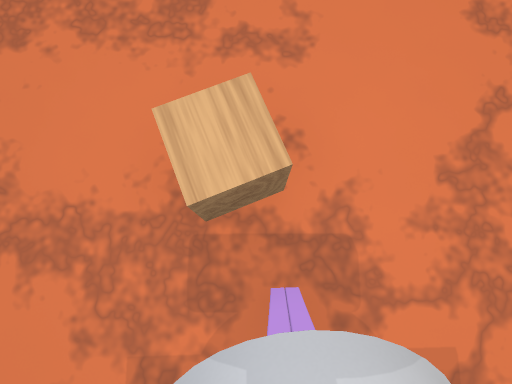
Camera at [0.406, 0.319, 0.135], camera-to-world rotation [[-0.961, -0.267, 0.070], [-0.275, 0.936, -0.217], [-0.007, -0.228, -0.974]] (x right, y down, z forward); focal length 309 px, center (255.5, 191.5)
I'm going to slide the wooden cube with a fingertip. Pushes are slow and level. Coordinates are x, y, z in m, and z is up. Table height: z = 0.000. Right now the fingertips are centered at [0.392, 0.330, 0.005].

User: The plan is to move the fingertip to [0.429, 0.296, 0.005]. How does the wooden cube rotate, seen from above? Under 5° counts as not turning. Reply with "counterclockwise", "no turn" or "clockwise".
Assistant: clockwise

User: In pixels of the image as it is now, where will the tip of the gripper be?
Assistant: [220, 195]

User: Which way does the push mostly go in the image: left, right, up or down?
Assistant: up

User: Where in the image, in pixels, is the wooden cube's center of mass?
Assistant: [226, 154]

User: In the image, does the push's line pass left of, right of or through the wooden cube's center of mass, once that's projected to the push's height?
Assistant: Left of it
